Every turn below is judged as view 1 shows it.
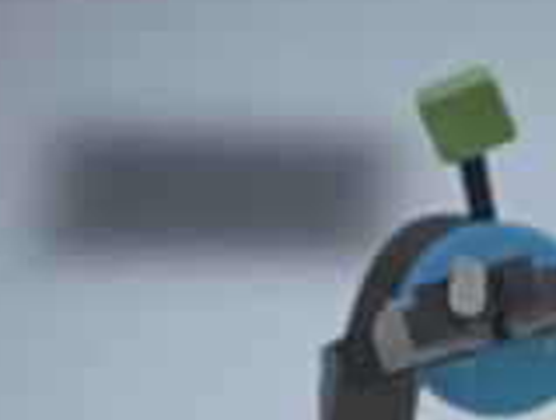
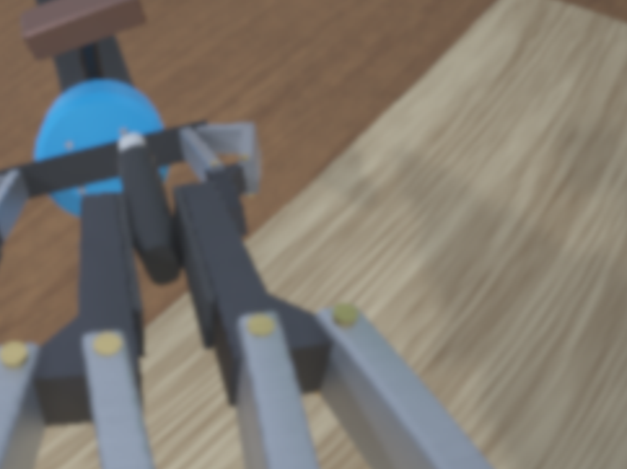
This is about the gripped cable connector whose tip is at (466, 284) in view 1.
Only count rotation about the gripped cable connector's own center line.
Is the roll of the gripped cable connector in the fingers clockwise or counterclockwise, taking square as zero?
clockwise

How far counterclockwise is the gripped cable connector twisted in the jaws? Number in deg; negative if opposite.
-18
